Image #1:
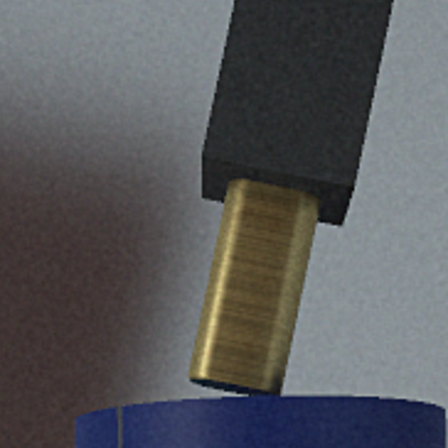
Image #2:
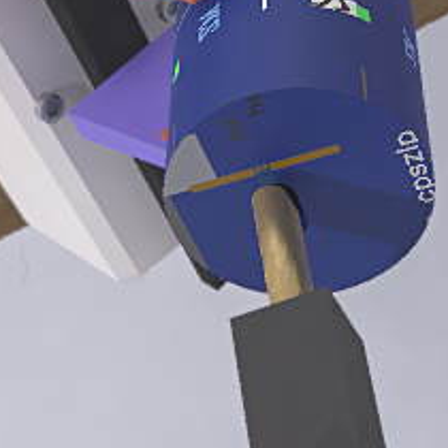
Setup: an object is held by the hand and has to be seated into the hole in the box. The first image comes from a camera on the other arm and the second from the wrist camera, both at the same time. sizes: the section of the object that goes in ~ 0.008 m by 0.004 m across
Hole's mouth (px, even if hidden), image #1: (270, 414)
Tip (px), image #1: (233, 388)
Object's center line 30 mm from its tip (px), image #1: (305, 45)
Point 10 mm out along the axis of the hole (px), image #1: (268, 295)
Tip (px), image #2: (275, 205)
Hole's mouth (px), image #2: (284, 211)
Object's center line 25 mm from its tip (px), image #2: (310, 394)
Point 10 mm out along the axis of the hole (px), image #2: (285, 271)
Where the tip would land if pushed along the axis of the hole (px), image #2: (275, 192)
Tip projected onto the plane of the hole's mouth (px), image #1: (234, 415)
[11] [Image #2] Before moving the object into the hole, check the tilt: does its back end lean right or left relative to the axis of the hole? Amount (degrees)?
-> Right, 8°
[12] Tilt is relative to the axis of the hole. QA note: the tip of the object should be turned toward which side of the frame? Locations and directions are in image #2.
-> Right
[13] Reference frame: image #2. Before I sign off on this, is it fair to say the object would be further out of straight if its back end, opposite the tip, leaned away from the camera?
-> Yes
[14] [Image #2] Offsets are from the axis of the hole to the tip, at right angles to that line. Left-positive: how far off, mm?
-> 1.0 mm
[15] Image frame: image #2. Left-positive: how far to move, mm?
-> -1.0 mm
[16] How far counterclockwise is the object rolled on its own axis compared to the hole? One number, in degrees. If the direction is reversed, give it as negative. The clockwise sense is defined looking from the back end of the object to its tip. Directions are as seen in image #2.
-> +2
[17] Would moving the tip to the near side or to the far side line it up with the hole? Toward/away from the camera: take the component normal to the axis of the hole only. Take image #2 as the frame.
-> Far side
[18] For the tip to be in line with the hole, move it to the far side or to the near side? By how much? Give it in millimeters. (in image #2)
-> Far side, 2.9 mm
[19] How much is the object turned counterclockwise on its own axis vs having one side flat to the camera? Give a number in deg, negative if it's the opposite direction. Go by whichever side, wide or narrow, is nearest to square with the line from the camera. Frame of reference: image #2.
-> +14
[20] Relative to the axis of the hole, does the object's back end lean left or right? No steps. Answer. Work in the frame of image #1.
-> Right
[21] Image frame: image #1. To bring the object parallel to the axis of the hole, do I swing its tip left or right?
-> Right
